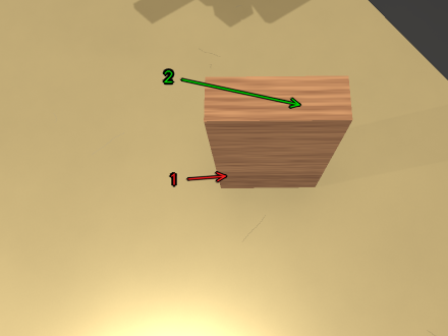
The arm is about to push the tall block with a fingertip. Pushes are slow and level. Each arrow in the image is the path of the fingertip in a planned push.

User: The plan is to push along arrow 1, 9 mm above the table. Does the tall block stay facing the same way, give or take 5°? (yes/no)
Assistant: yes
